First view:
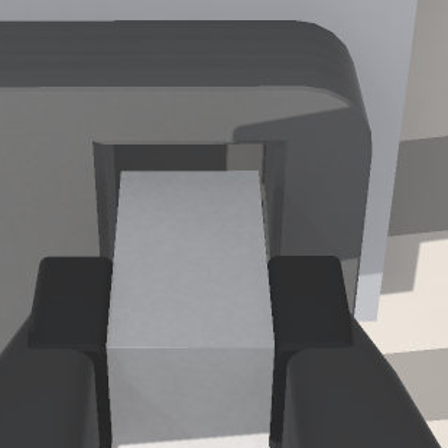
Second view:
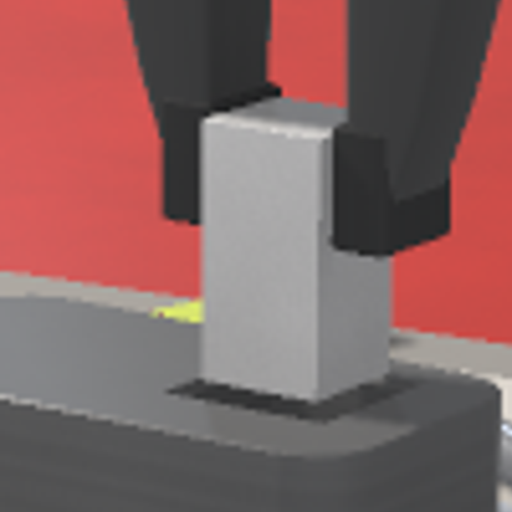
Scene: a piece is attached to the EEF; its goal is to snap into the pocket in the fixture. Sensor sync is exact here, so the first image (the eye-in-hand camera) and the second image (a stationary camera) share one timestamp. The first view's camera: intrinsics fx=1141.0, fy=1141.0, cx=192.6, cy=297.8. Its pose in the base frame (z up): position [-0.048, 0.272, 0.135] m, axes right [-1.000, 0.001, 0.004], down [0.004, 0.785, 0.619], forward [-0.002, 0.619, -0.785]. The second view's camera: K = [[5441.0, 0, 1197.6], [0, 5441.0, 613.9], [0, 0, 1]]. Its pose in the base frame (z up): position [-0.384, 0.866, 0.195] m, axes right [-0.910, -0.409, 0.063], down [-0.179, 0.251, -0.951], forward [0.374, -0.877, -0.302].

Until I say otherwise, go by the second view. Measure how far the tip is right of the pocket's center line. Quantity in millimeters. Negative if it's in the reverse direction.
0
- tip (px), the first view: (190, 227)
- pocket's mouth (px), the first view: (190, 221)
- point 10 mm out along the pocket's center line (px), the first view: (190, 271)
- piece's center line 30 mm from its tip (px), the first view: (190, 403)
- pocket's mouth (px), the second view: (295, 387)
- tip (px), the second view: (295, 376)
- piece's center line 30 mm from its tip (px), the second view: (299, 123)
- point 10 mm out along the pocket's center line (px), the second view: (296, 304)
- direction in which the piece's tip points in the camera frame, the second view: [-0.06, 0.95, 0.30]
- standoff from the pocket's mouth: 1 mm
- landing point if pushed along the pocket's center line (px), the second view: (295, 387)
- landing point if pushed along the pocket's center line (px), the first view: (190, 221)
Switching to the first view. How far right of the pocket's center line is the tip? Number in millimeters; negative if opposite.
0
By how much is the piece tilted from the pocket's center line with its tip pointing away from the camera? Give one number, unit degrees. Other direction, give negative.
0
